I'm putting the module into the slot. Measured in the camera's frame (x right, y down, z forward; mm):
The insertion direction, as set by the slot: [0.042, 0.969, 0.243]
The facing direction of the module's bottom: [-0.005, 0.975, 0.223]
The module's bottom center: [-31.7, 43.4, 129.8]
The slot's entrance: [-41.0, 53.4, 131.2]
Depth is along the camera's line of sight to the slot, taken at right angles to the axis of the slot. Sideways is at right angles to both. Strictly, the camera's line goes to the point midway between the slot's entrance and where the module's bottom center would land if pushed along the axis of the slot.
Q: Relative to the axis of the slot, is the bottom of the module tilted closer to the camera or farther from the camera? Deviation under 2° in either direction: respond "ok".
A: ok

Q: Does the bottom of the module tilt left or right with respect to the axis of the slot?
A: Left

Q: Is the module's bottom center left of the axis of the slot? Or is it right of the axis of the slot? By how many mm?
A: Right, 10 mm
